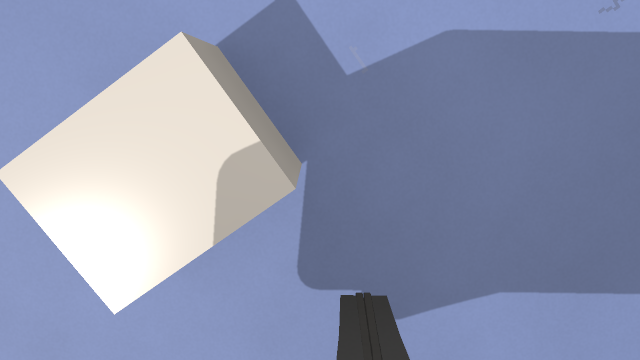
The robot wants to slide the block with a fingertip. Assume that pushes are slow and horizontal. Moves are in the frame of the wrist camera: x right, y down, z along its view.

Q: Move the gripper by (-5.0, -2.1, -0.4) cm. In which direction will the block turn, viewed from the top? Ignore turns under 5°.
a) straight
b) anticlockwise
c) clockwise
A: c
